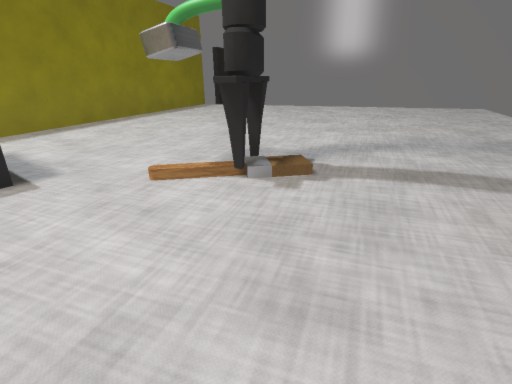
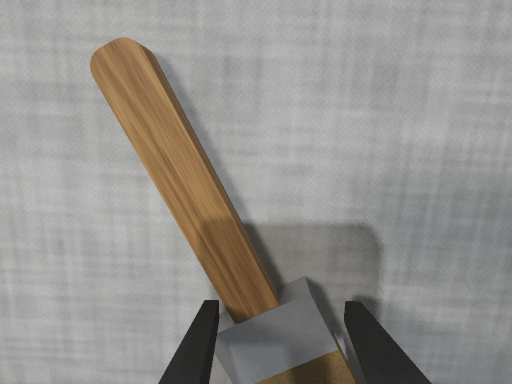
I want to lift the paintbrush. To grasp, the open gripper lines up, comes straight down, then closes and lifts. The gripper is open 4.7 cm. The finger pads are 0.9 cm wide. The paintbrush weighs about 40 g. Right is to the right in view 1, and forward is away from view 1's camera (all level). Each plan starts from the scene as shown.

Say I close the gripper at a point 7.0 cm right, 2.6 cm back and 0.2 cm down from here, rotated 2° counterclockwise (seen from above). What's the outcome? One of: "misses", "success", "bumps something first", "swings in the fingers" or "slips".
slips

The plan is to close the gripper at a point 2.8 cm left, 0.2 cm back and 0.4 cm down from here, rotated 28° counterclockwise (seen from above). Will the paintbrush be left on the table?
No.

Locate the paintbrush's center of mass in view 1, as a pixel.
(245, 167)

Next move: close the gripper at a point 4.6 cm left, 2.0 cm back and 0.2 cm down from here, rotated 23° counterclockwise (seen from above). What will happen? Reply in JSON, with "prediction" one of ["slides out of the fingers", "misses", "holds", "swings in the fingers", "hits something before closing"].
{"prediction": "holds"}

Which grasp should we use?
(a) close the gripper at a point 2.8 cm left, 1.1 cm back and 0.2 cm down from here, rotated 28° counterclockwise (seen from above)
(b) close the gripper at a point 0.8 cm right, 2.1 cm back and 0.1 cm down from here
(a)

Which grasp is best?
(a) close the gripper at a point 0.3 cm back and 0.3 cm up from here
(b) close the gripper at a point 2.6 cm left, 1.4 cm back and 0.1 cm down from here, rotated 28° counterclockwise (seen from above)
(b)
